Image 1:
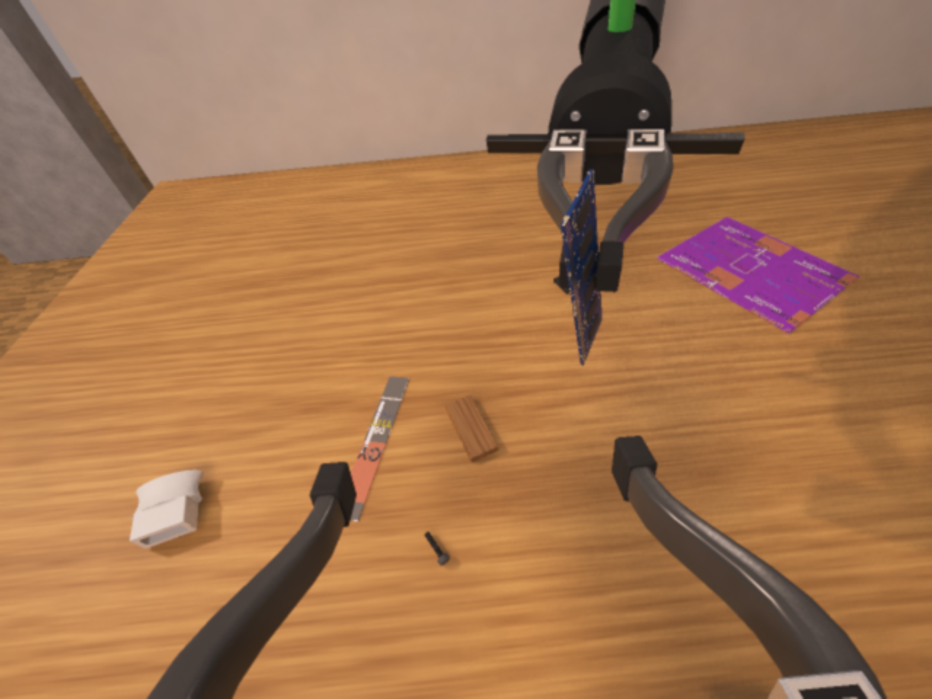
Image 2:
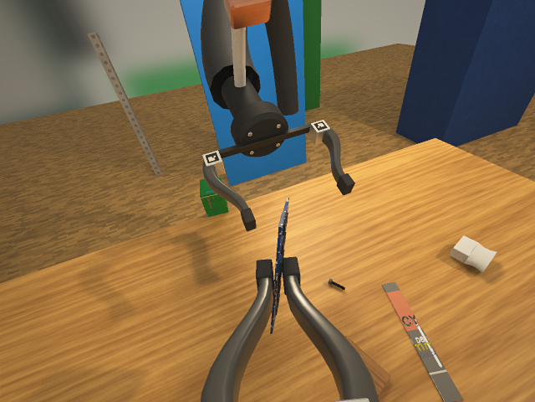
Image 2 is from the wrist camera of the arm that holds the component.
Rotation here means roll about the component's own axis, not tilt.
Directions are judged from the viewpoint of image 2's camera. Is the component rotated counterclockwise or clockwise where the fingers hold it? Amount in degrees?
Clockwise, 7 deg
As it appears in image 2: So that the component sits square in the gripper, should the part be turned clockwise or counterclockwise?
Counterclockwise
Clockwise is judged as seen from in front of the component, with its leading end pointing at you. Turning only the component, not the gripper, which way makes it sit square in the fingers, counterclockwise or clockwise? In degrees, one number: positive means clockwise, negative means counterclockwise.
7
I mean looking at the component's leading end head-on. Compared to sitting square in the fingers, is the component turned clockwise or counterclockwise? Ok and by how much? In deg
Counterclockwise, 7 deg
